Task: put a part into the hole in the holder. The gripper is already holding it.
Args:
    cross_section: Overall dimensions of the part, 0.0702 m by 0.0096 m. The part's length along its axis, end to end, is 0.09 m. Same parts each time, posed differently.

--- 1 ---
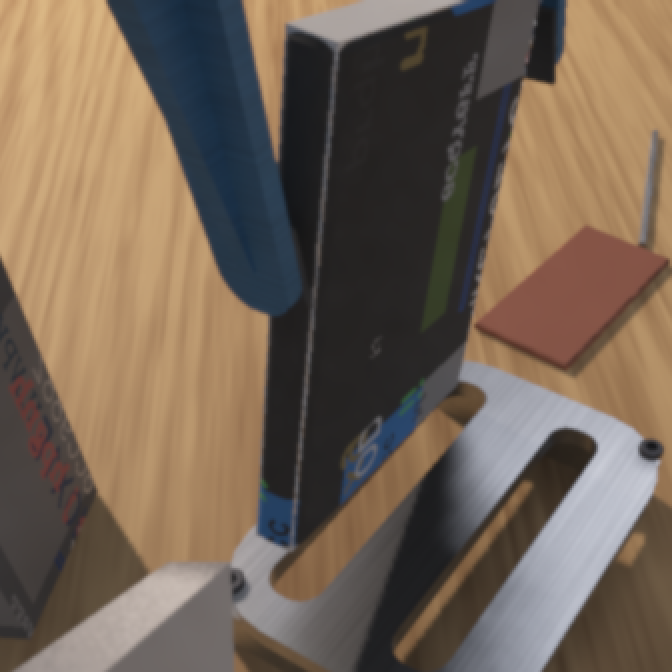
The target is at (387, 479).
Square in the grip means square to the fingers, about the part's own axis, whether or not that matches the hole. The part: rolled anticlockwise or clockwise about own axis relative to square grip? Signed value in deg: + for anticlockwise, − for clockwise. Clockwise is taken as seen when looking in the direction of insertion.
4
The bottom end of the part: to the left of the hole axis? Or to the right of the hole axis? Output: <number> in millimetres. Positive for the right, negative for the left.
-3.5
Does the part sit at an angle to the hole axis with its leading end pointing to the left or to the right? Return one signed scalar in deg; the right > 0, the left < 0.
-10
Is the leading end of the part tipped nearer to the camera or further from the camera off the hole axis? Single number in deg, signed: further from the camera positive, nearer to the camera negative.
-7
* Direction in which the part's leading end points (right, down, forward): [-0.20, 0.76, 0.62]

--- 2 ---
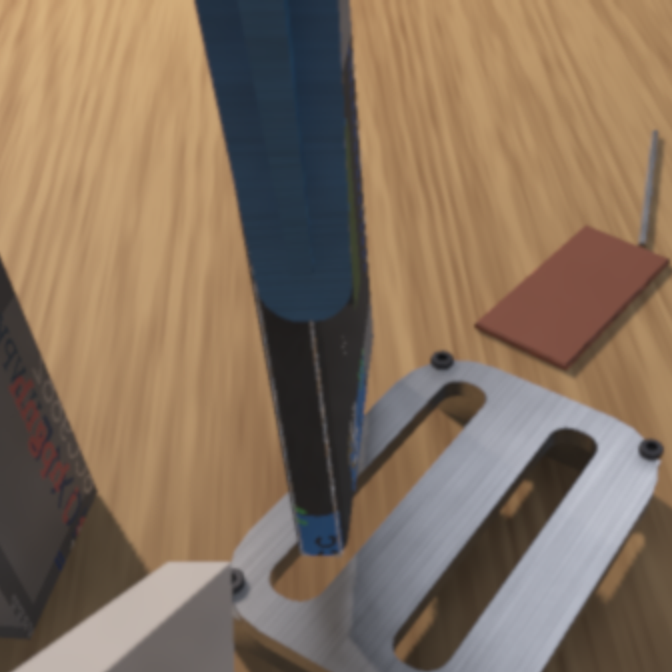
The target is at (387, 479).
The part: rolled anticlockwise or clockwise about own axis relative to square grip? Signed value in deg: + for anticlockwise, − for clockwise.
-6
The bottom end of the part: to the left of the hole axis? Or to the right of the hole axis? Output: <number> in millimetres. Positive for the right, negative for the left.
-9.3
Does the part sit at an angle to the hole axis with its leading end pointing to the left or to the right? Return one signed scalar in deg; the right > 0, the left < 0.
0
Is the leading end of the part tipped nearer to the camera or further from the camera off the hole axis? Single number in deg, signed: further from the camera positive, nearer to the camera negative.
-1
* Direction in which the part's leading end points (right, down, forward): [-0.04, 0.69, 0.72]

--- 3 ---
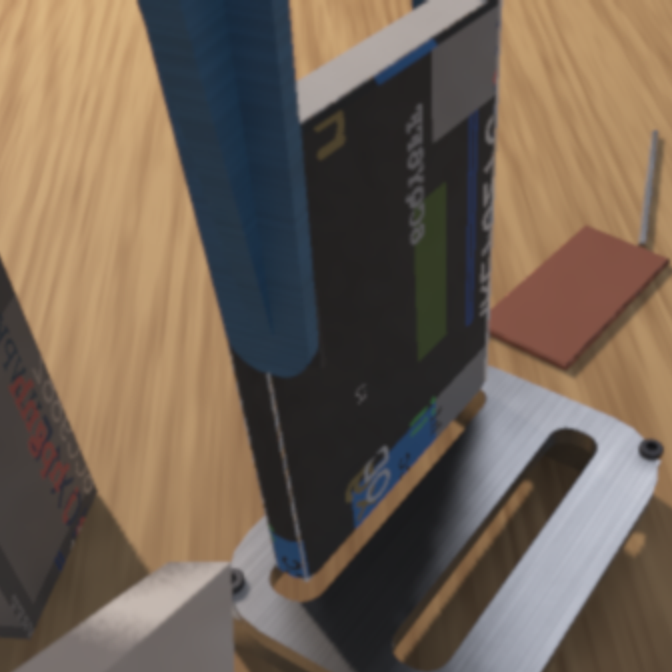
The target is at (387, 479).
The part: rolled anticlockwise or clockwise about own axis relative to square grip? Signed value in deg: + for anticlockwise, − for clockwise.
-12
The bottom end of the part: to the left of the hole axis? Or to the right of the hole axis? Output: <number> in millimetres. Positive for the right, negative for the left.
0.7
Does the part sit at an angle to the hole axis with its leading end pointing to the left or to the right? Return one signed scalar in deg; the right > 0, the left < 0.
0
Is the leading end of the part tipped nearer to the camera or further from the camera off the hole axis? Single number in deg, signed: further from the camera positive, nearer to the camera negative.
0
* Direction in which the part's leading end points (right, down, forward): [-0.04, 0.68, 0.74]

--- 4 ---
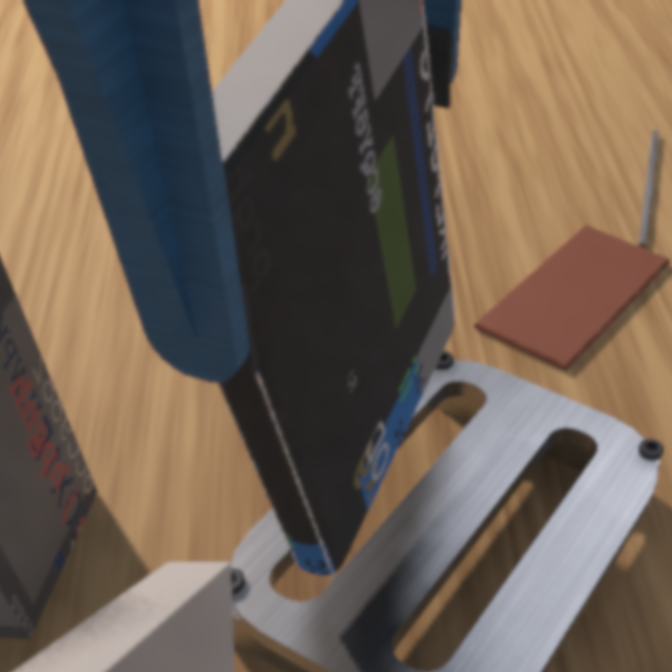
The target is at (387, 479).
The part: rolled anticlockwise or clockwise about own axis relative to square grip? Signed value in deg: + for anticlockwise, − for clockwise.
0
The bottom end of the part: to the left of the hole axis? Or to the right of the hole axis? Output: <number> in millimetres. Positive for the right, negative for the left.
-0.3
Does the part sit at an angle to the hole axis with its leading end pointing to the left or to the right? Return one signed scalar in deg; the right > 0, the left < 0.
5
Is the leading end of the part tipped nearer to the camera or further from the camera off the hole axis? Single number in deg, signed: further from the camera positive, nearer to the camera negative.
7
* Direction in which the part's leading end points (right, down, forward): [0.03, 0.57, 0.82]

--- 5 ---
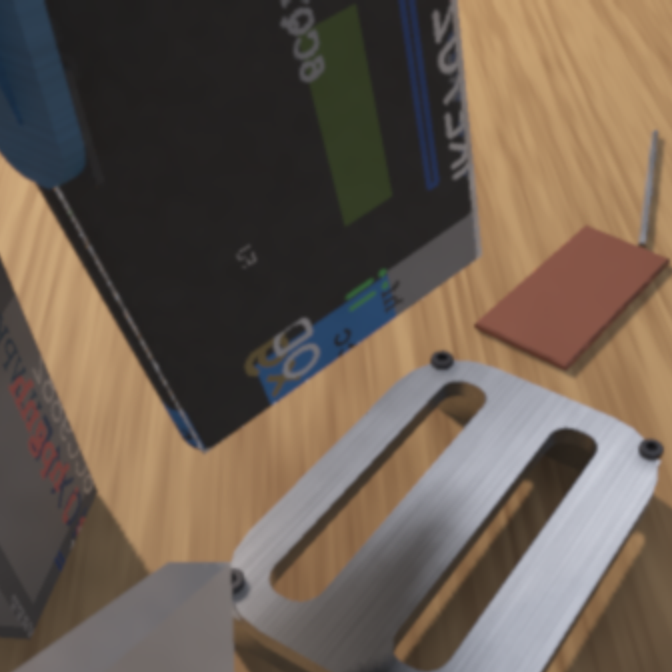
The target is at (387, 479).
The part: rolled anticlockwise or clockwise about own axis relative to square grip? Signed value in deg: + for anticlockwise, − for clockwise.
-16
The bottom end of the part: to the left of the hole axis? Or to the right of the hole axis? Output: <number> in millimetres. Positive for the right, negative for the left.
-7.6
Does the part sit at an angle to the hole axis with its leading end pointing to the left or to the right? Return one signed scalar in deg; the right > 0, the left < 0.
7
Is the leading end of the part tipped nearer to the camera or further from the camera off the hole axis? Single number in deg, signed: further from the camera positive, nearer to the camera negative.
8
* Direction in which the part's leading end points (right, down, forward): [0.05, 0.56, 0.83]

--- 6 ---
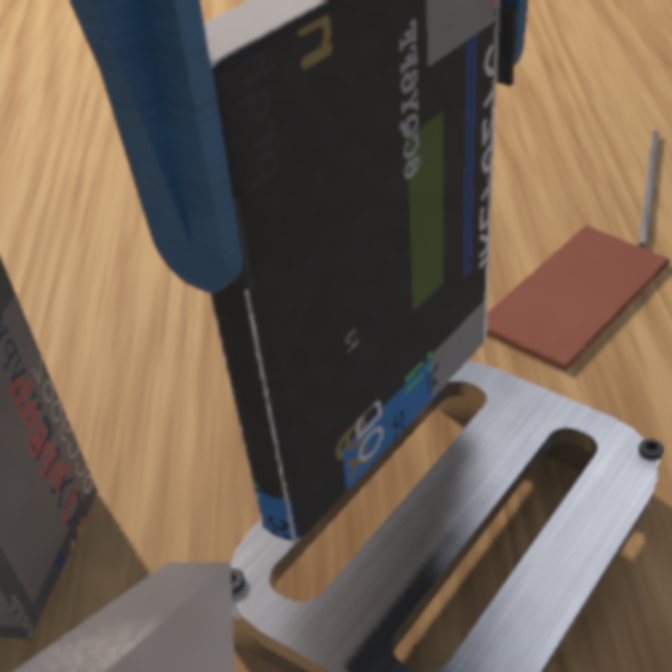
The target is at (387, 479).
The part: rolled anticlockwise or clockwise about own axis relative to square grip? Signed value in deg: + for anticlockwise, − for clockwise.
0
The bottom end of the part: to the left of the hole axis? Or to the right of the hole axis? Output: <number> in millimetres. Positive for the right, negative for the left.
0.0
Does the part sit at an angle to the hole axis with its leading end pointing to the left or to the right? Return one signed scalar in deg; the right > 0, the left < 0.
0
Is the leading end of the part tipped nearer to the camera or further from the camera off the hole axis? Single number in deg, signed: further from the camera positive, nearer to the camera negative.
0
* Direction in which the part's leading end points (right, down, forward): [-0.04, 0.68, 0.74]

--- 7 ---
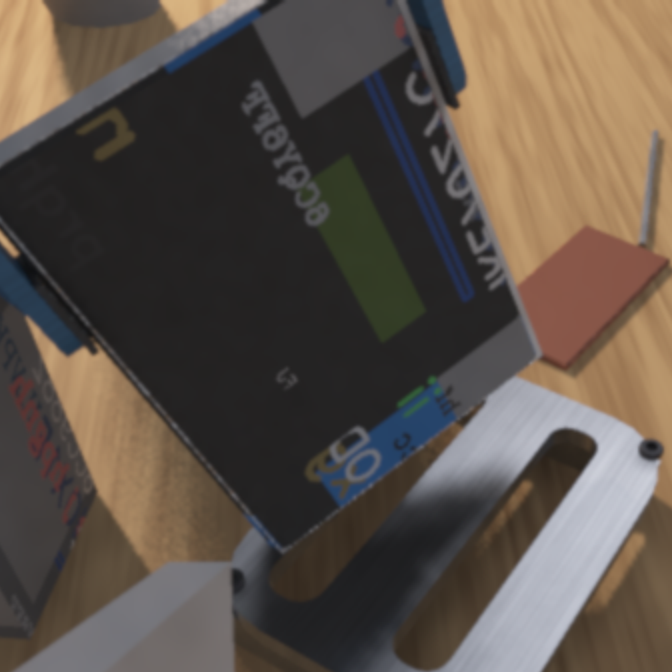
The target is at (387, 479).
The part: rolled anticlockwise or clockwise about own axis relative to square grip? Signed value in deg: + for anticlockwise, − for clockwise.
0
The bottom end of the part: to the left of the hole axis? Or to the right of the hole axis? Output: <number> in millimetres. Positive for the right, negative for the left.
4.4
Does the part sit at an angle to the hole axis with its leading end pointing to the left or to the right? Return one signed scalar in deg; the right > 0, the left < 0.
20
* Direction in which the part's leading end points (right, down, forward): [0.30, 0.62, 0.72]

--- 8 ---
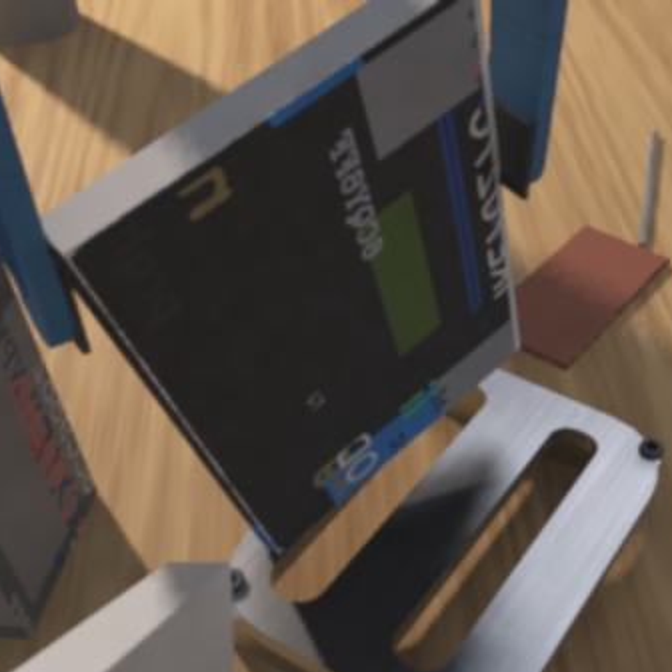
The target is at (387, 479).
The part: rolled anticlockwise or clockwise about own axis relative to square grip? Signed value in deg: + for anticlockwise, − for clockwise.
7
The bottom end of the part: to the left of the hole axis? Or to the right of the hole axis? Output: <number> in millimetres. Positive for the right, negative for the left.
1.5
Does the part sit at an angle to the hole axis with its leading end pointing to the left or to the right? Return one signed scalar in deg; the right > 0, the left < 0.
9
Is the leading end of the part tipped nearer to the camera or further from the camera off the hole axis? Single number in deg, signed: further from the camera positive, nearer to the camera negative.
12
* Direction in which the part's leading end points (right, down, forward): [0.08, 0.49, 0.87]
